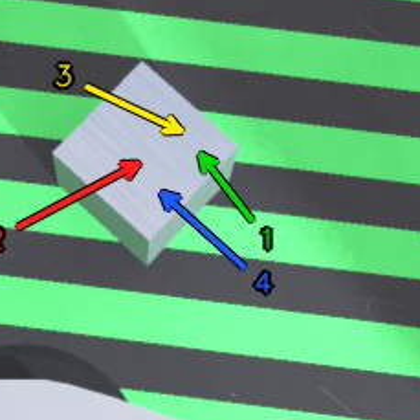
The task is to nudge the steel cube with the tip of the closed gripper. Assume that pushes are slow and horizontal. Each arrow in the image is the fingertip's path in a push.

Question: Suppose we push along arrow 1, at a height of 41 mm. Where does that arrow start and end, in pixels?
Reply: From (251, 219) to (201, 155)

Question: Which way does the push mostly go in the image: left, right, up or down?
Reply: up

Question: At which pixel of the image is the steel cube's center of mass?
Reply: (144, 166)

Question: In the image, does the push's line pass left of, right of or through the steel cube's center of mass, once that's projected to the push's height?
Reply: Right of it

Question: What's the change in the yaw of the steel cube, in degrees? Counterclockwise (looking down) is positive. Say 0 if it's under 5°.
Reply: 13
